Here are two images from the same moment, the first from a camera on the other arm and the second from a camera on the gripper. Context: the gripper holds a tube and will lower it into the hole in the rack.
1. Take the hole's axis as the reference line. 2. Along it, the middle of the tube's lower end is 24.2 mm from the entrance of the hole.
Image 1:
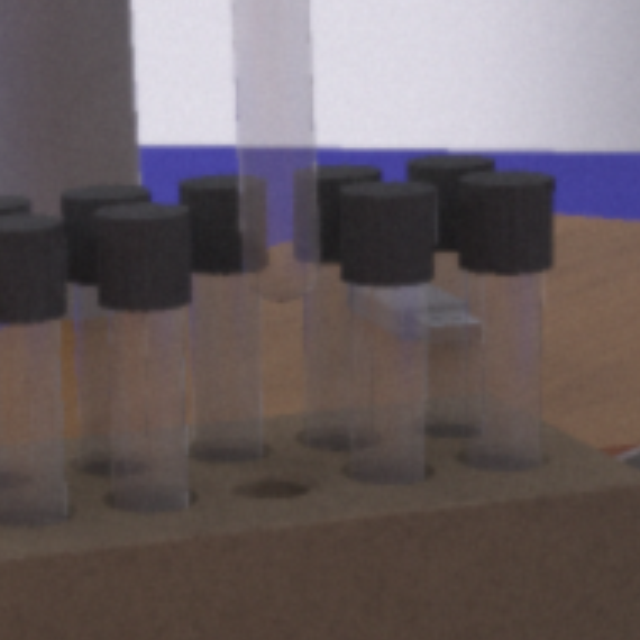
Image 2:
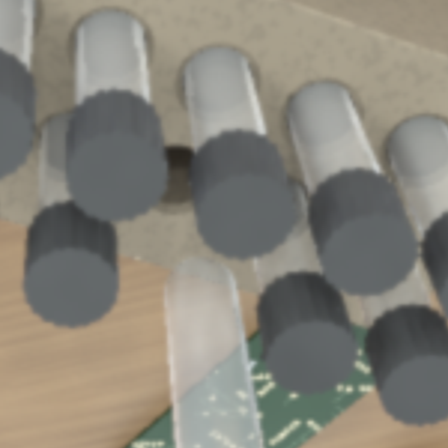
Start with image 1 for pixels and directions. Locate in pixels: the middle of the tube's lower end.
(282,300)
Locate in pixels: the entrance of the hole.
(270,484)
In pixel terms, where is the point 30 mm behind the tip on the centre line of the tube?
(272,62)
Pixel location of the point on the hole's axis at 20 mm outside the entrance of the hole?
(268,333)
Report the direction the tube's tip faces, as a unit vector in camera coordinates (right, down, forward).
[0.08, 0.97, 0.21]
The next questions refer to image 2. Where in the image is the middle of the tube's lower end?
(198,274)
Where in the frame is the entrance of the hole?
(175,178)
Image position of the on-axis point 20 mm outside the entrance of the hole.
(184,250)
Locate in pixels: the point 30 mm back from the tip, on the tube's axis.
(215,413)
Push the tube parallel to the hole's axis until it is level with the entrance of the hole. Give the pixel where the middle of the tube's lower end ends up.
(185,185)
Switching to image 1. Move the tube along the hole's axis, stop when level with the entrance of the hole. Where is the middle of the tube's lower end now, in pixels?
(285,484)
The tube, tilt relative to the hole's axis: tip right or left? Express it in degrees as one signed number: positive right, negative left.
1.6
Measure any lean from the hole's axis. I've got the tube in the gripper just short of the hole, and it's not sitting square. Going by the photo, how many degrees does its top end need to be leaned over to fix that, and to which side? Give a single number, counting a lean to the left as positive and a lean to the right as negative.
-1.6°
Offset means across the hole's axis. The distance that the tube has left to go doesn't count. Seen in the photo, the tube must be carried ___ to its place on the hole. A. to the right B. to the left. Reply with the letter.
B
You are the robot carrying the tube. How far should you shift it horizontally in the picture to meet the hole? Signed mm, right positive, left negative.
-2 mm
